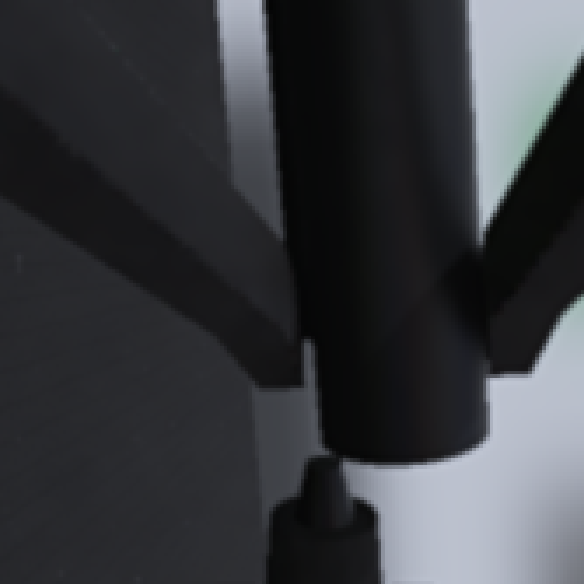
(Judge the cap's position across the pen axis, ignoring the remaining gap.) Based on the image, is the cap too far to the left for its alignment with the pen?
No
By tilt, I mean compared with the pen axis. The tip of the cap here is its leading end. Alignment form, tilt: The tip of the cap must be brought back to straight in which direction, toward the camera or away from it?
The tip must be brought back 3° away from the camera.
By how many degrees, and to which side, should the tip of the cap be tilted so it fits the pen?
5° to the left
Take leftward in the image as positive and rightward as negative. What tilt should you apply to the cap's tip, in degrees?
5°
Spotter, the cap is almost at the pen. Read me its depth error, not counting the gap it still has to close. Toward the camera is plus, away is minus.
+9 mm
